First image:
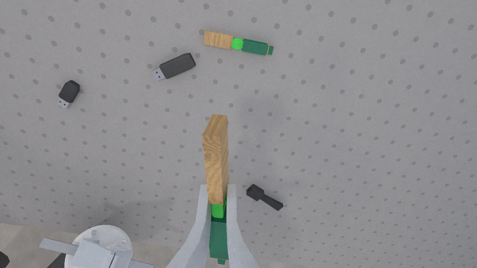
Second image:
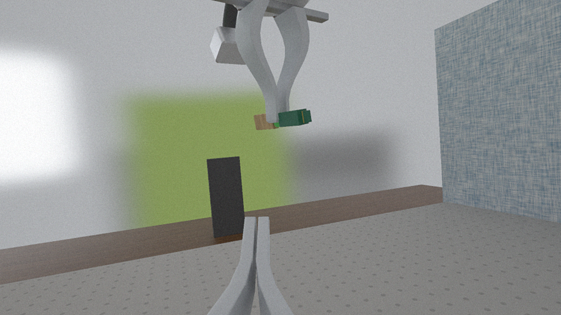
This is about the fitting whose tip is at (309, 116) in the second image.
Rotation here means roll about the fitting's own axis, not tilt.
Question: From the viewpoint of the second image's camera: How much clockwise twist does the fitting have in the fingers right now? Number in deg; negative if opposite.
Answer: -8.5
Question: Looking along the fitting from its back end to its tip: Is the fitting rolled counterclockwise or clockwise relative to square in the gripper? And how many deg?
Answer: clockwise, 8.5 deg
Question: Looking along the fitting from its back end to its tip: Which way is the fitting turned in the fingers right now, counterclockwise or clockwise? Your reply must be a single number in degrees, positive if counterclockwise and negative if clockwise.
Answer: -8.5
